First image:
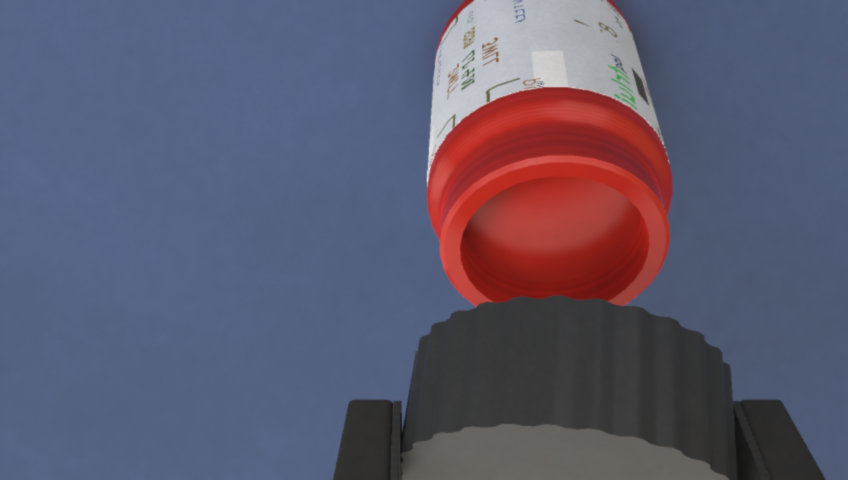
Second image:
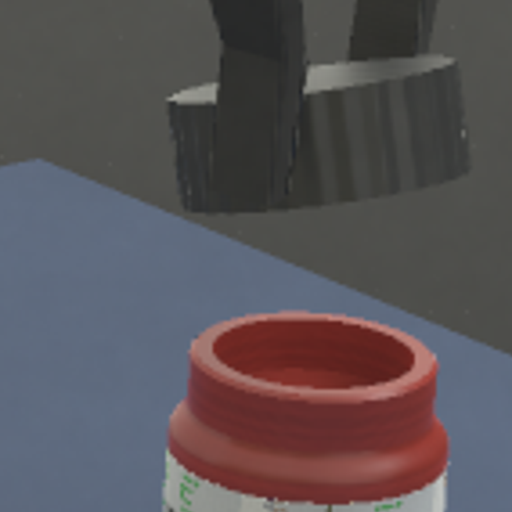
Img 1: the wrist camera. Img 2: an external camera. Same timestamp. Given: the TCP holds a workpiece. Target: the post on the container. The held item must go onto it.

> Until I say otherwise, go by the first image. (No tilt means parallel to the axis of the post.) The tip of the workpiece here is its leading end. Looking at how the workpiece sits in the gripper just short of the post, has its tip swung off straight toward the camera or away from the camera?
Its tip has swung 13° toward the camera.
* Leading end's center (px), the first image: [568, 375]
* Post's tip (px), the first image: [553, 251]
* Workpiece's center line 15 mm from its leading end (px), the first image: [562, 471]
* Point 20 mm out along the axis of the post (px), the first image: [562, 335]
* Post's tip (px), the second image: [313, 352]
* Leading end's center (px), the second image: [325, 188]
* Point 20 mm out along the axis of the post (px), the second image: [321, 237]
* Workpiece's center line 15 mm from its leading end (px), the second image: [313, 96]
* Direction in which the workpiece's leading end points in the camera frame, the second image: [0.14, 0.98, 0.13]
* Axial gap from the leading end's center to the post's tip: 28.5 mm
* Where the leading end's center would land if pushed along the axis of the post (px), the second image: [314, 353]
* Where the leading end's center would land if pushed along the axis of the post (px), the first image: [554, 250]

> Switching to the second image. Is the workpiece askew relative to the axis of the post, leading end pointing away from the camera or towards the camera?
Towards

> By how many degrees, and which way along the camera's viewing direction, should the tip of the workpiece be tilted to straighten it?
11° away from the camera

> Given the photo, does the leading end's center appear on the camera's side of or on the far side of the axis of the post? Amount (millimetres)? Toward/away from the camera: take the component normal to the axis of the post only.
Camera's side, 0.2 mm
